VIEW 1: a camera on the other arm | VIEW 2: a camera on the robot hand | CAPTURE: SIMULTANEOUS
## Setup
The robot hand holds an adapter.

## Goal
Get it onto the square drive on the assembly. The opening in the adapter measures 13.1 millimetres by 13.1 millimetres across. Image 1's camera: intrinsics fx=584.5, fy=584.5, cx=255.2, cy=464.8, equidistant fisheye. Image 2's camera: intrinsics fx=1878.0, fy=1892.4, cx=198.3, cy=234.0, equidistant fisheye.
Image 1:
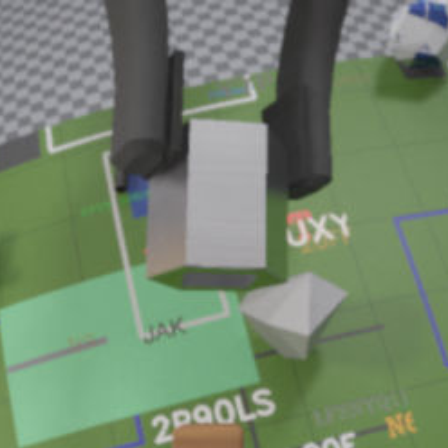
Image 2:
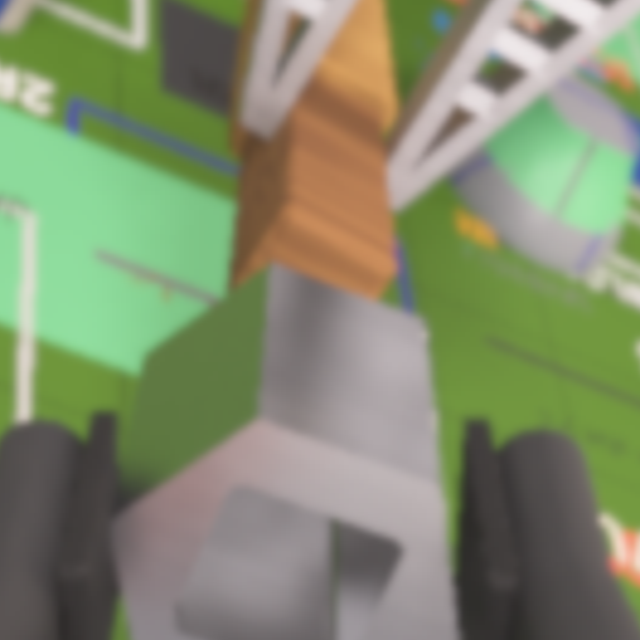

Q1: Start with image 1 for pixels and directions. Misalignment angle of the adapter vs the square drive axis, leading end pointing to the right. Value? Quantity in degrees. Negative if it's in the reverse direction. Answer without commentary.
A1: -1

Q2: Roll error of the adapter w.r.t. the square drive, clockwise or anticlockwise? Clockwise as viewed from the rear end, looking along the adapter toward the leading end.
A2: Anticlockwise

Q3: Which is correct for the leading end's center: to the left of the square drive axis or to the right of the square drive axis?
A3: Right

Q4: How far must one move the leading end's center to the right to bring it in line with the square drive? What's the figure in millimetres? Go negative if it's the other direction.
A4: -1.7

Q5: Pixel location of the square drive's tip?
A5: [209, 424]

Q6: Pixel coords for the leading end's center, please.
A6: [217, 280]

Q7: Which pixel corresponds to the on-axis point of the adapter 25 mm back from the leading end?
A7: [220, 157]

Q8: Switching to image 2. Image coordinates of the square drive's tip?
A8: [310, 290]

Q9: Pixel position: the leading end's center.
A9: [294, 408]

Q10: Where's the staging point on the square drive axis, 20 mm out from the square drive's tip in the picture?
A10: [309, 385]

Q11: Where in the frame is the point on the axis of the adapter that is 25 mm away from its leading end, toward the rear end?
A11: [286, 569]

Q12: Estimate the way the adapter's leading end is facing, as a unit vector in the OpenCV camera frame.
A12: [0.07, -0.37, 0.93]

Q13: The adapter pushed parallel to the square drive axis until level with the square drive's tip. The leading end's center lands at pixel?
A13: [297, 278]

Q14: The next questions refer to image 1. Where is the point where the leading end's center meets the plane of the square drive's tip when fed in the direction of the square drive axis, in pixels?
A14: [218, 424]

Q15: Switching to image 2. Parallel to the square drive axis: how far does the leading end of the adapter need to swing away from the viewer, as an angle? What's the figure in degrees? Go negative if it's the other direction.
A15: 0
